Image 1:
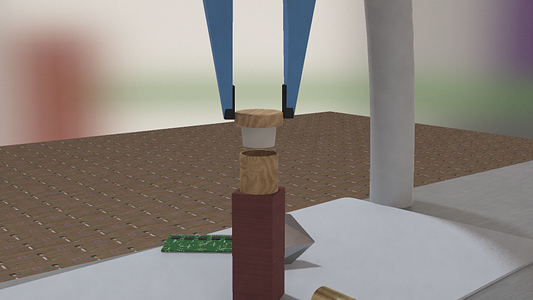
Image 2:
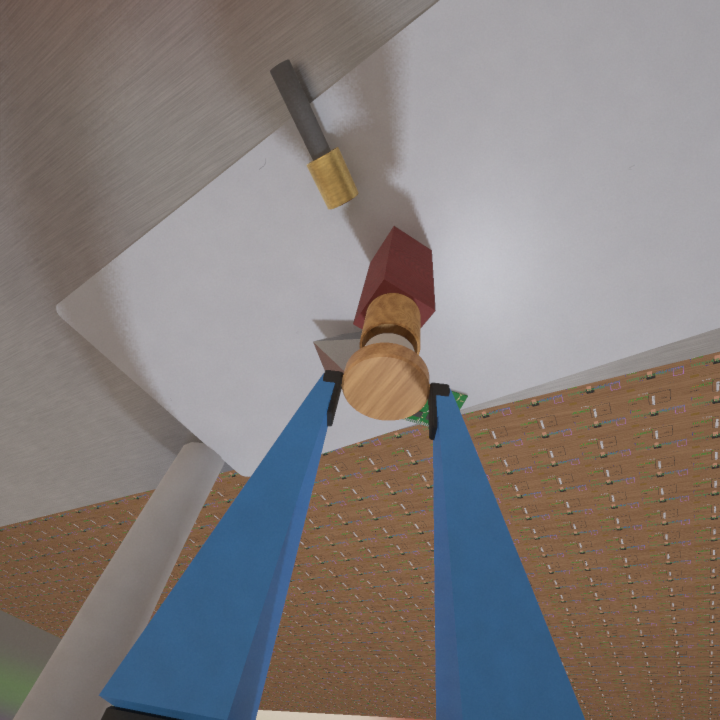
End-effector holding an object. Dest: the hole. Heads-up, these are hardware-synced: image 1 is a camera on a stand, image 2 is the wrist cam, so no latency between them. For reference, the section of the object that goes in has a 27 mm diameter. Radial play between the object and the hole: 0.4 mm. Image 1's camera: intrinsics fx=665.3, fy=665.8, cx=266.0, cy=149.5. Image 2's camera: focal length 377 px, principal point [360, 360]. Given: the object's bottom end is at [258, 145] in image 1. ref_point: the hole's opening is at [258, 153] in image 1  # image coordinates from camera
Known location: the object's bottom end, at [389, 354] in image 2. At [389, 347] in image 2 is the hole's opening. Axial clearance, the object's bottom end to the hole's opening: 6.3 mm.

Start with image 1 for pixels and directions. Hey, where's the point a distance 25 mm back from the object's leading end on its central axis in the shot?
[258, 113]
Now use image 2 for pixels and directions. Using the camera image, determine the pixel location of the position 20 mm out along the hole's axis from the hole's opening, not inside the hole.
[386, 372]
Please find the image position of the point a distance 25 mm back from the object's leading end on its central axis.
[385, 388]
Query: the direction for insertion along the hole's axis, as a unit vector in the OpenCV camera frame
[0.13, -0.59, 0.79]
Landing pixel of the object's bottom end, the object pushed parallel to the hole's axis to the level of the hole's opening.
[389, 347]
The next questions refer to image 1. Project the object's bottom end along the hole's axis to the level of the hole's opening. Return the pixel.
[258, 153]
